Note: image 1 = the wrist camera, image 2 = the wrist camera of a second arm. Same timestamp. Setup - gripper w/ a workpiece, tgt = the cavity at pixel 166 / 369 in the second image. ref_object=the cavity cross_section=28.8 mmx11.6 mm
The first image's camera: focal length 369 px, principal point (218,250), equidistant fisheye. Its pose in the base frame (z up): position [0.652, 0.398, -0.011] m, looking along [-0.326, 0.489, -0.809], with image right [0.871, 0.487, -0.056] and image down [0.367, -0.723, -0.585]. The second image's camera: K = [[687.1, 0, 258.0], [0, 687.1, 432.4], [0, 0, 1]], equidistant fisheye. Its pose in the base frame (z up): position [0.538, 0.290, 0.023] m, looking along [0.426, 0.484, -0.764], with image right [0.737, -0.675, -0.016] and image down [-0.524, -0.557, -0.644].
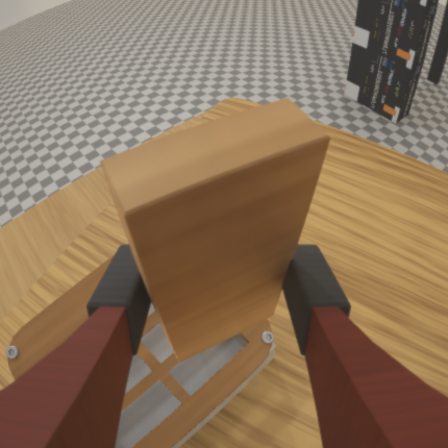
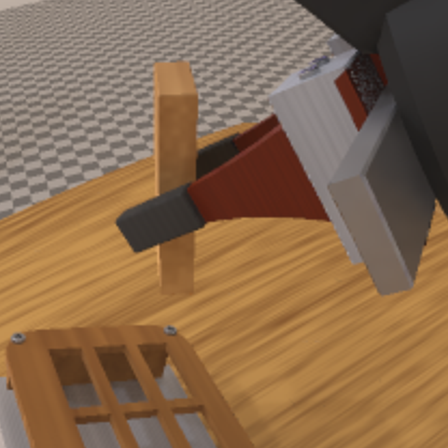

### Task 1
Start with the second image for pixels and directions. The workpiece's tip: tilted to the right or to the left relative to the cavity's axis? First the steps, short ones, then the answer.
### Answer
Tip at (173,268)
50 mm back along its center line: (174,109)
If it were straight, that would be at (219,108)
The difference has a component of 41.9 px to the left
At about 3.87 px/mm, that's 41.9 / 3.87 = 10.8 mm
Its tail end leans asin(10.8 / 50) = 12° that way, so its tip points to the right
=> Right

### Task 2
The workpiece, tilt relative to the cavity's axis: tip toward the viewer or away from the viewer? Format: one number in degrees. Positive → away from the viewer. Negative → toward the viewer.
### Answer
8

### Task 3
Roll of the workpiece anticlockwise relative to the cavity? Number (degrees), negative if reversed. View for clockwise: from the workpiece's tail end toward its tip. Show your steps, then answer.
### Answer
Across its tip, its midline runs from (158,269) to (189,267)
Matched to the cavity, that would run from (159,271) to (188,265)
So it's rolled about 16° clockwise
=> -16

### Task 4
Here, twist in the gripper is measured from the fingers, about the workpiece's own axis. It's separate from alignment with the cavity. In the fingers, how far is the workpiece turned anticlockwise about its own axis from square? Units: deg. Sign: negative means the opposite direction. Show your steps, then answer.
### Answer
Across its tip, its midline runs from (158,269) to (189,267)
Square in the fingers, that would run from (159,264) to (188,271)
So it's rolled about 28° anticlockwise
=> 28

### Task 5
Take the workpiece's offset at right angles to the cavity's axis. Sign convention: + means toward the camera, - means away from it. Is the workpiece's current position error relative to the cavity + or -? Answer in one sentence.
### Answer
The error is +.

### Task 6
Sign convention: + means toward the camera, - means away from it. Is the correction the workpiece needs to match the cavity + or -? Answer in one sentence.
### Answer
The correction is -.
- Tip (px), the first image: (218,324)
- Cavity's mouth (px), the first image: (210,357)
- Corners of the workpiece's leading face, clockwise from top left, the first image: (163,331), (254,287), (272,315), (179,363)
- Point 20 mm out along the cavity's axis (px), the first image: (220,351)
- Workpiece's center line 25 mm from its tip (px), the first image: (218,279)
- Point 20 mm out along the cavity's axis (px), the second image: (180,319)
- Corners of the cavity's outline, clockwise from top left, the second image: (136,344), (167,342), (198,396), (165,399)
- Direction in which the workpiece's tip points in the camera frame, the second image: [-0.07, 0.67, 0.74]
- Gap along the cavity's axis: 38.5 mm
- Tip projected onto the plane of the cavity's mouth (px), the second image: (147,369)
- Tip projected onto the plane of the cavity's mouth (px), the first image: (198,342)

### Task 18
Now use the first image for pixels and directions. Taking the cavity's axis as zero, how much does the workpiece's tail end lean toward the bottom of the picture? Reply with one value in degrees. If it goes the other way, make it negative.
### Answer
-10

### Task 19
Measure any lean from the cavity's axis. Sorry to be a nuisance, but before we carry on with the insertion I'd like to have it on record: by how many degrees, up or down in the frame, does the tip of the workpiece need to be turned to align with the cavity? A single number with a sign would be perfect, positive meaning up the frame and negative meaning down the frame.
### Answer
+10°
